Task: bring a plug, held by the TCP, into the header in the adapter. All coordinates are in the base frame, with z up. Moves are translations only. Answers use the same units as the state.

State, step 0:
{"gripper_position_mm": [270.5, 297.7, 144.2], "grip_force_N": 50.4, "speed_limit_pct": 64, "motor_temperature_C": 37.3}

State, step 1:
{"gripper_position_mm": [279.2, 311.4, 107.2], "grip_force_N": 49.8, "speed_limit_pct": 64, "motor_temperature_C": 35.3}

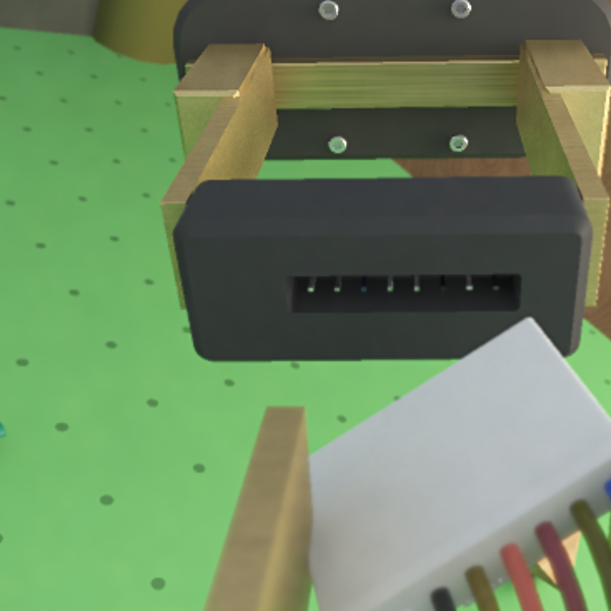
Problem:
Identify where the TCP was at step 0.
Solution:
[270.5, 297.7, 144.2]
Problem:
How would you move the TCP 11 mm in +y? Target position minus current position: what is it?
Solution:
[0.0, 11.0, 0.0]
